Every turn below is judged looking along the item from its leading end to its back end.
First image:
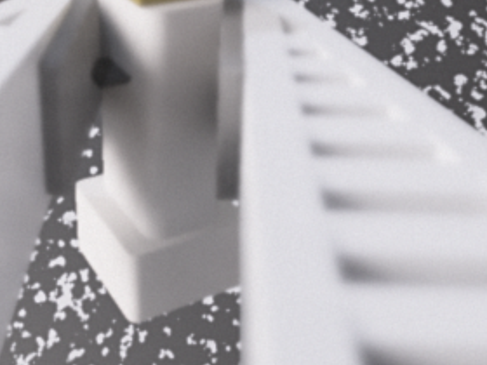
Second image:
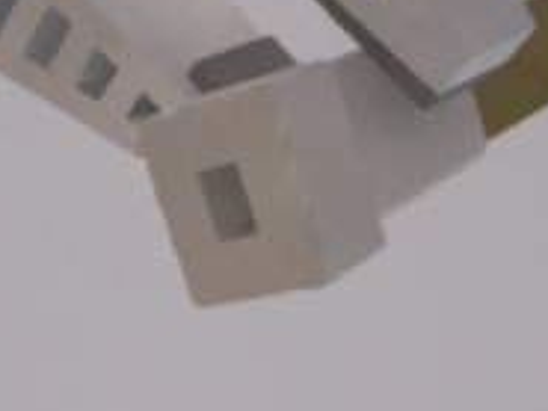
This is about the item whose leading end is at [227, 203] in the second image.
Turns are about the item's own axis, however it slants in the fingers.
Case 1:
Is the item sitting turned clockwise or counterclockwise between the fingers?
Clockwise
